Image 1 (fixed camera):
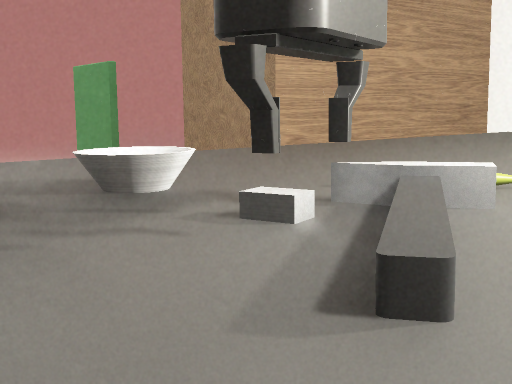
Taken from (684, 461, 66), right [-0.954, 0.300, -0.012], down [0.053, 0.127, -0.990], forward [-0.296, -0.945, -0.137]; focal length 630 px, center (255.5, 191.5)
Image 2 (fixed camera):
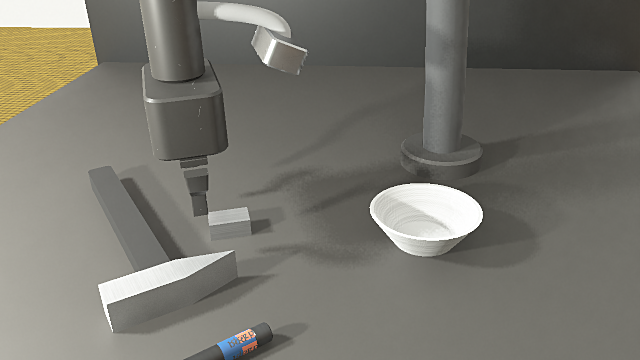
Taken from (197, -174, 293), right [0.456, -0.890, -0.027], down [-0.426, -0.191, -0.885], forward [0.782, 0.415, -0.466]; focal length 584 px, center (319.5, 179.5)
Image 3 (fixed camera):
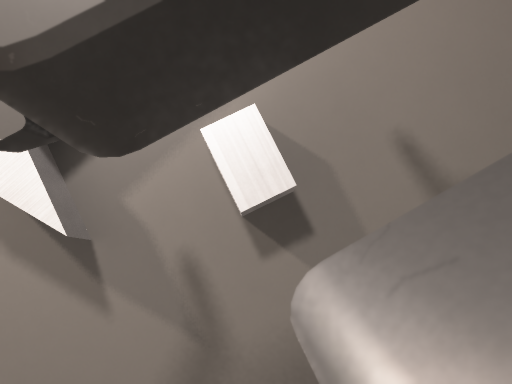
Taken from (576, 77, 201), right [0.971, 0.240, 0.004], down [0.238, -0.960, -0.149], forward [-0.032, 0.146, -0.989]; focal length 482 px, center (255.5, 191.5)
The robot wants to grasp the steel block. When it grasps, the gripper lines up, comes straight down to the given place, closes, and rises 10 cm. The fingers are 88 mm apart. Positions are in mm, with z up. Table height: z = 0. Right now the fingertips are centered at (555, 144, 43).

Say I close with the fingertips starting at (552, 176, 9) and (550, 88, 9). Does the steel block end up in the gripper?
No.
